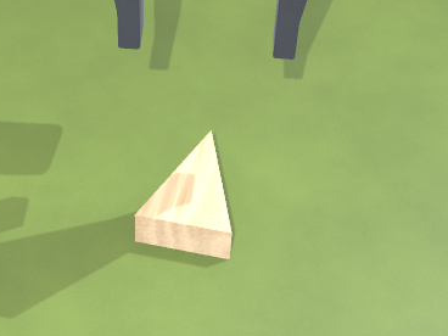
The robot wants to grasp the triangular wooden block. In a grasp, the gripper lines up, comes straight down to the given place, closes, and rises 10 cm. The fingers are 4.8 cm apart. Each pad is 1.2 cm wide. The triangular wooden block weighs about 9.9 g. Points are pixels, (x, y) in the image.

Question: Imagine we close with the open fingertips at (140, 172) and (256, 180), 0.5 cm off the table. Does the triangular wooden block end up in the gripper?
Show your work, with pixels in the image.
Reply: Way in: clear.
The fingers overlap it by 1.1 cm from their tips.
Width at the pads: 1.6 cm
Once gripped, the pads press on it about 20° from head-on.
Weight: about 9.9 g
Center of mass: (192, 204), 1.7 cm horizontally from the middle of where it's gripped
The pads can hold that.
Answer: Yes.
